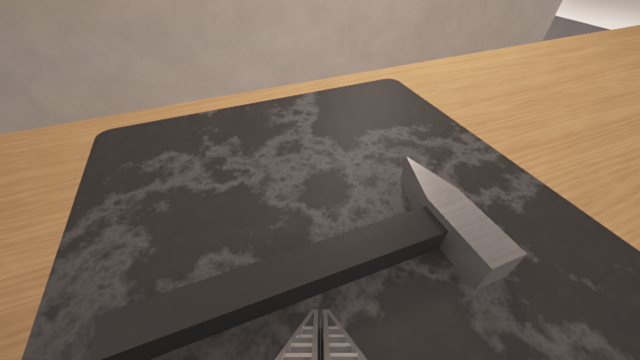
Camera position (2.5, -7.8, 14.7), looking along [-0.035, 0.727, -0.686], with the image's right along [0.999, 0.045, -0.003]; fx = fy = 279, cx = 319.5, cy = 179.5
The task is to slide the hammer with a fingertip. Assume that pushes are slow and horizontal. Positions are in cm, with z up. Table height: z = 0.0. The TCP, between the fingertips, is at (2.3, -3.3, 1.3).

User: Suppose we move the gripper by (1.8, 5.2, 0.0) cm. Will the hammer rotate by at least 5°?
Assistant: Yes

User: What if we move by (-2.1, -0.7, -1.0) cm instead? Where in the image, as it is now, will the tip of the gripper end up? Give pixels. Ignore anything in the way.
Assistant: (273, 349)
